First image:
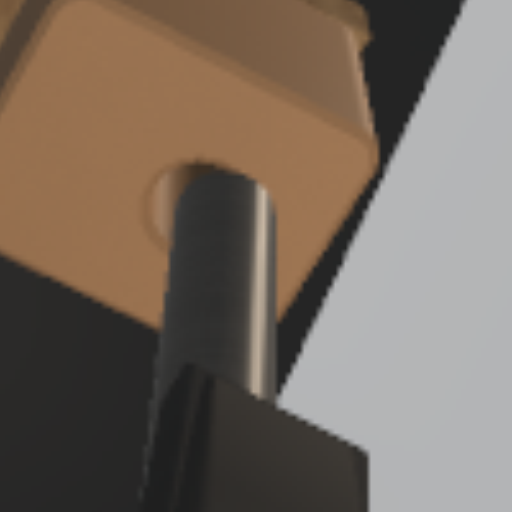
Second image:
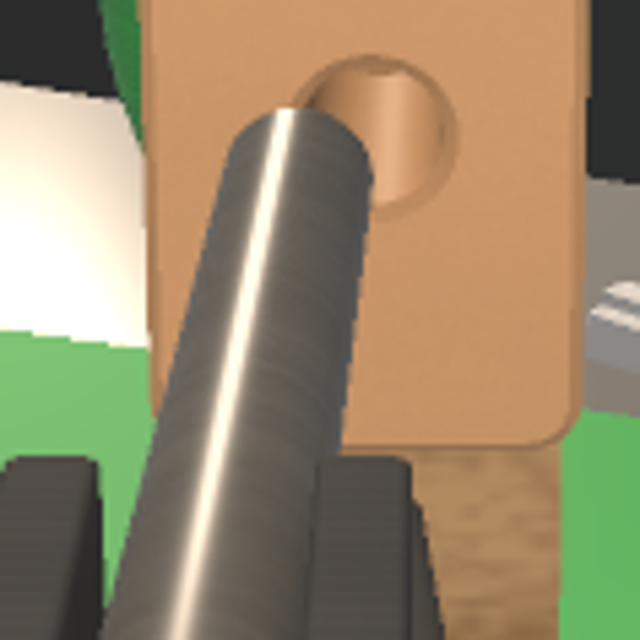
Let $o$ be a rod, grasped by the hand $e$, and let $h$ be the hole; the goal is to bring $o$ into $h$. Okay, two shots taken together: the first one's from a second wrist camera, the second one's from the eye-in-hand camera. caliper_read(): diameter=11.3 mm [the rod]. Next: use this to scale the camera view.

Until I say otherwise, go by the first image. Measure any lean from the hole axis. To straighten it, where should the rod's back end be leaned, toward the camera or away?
It should be leaned away from the camera.
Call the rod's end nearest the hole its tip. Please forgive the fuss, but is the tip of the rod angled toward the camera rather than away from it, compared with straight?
No
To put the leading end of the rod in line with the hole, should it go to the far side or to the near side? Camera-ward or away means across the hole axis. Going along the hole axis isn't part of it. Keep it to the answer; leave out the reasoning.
far side
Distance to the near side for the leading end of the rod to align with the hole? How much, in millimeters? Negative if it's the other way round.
-4.3
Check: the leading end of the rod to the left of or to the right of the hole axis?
right
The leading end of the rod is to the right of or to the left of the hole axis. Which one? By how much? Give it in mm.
3.0 mm right
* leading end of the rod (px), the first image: [225, 217]
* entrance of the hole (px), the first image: [198, 211]
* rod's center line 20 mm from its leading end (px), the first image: [220, 295]
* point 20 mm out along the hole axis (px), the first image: [198, 291]
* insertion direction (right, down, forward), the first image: [-0.07, -0.36, 0.93]
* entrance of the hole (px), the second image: [371, 139]
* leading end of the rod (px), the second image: [298, 178]
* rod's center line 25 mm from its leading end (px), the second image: [270, 321]
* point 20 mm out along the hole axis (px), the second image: [364, 229]
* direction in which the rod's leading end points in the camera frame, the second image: [0.03, -0.29, 0.96]
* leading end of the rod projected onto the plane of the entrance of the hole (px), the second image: [304, 133]
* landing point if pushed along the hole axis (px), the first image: [224, 177]
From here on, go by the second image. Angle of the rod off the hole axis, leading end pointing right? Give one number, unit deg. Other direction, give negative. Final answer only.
1
